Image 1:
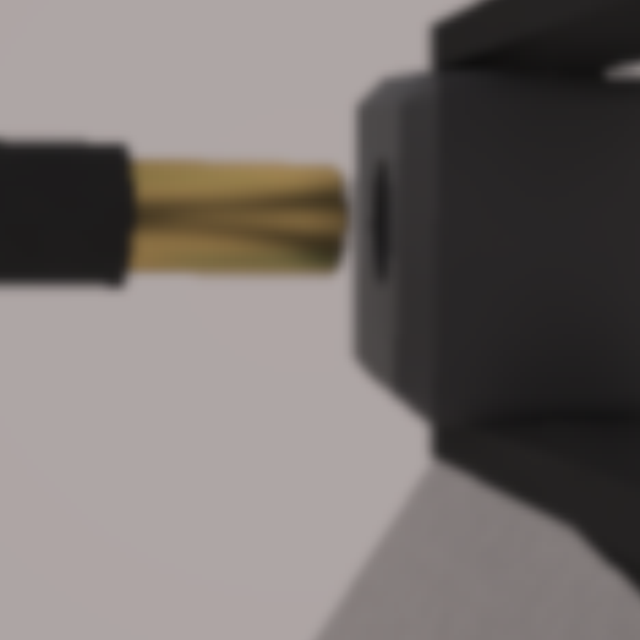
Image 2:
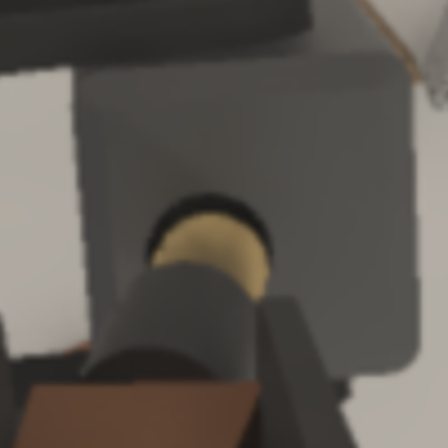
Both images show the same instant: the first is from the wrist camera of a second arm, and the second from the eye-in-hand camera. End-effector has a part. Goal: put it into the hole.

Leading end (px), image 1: (333, 220)
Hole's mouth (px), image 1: (380, 222)
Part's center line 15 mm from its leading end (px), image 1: (143, 216)
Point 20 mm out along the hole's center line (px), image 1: (123, 220)
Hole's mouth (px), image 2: (209, 256)
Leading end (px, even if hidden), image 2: (212, 269)
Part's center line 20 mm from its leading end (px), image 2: (181, 351)
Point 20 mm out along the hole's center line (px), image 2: (223, 325)
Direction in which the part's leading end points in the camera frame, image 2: [0.11, -0.36, 0.93]
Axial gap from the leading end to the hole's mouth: 4 mm
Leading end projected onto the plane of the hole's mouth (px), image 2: (209, 257)
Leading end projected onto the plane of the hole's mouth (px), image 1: (380, 221)
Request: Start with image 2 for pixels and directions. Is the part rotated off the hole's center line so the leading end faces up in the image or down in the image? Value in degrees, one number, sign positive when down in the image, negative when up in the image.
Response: -2
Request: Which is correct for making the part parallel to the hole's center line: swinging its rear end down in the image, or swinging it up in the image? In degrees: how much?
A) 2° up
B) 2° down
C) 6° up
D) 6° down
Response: A
